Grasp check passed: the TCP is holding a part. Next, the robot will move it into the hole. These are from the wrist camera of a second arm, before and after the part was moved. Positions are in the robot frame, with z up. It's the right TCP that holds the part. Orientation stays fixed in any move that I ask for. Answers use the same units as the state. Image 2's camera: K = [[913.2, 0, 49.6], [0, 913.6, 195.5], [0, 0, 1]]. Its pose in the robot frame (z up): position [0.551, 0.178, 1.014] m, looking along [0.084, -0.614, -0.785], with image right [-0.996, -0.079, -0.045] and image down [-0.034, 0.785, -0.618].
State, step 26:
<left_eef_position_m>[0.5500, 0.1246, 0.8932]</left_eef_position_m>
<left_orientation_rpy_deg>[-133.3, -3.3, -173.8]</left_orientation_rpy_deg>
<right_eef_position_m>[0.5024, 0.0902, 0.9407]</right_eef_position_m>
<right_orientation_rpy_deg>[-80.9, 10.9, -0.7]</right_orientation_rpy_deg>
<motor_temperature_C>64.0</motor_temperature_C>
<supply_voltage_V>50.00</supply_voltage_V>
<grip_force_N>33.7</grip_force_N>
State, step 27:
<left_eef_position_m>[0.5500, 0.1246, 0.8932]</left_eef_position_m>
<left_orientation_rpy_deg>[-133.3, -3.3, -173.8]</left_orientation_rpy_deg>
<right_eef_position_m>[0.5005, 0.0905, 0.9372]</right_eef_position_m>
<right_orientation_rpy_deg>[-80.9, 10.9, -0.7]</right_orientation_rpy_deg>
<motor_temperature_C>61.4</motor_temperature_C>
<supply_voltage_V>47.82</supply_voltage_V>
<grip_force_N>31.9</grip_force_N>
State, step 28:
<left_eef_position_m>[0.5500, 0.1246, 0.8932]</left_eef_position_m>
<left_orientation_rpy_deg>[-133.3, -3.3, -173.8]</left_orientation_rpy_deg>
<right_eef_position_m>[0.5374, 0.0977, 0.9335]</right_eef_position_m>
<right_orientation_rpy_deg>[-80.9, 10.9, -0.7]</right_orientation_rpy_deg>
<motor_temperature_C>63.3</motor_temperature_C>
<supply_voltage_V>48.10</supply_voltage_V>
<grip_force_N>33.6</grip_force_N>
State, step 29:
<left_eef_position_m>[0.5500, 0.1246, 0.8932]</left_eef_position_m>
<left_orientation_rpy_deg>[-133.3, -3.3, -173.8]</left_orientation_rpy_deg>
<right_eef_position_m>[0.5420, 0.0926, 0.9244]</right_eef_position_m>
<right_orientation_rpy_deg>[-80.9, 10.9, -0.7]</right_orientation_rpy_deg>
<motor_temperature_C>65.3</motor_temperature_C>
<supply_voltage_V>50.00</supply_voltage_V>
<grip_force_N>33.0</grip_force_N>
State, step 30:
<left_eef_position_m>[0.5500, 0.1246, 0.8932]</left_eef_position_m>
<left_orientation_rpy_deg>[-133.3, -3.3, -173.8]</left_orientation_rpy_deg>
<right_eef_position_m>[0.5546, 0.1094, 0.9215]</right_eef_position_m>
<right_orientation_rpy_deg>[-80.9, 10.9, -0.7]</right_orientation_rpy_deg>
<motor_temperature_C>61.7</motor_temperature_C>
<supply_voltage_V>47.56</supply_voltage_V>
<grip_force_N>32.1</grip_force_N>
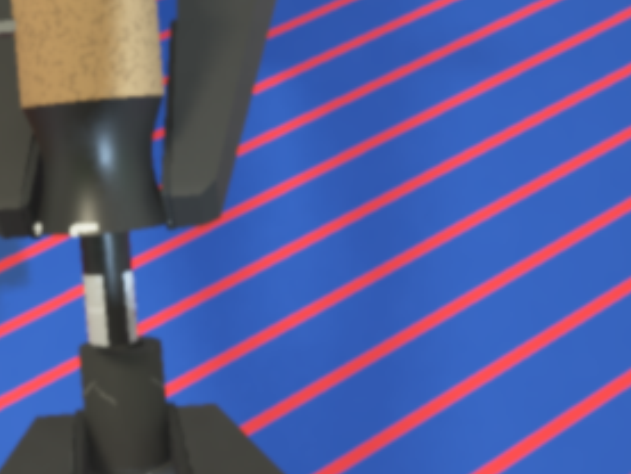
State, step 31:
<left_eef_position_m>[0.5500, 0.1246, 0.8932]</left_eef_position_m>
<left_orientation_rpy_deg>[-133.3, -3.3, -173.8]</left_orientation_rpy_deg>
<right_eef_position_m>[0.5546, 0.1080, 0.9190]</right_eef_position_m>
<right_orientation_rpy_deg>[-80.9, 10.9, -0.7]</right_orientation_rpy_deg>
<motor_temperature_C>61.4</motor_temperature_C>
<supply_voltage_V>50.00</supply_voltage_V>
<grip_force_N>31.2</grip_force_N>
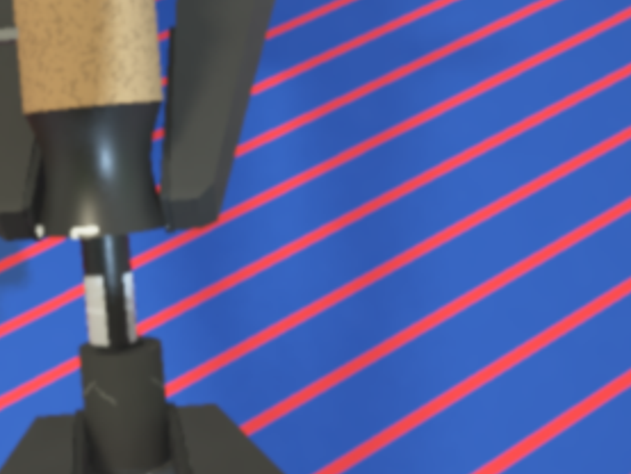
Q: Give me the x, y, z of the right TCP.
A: [0.5546, 0.1080, 0.9190]
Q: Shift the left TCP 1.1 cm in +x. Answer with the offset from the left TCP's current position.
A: [0.0110, 0.0000, 0.0000]
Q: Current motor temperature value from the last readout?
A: 61.4 C
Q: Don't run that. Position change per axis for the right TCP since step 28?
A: [0.0172, 0.0103, -0.0145]
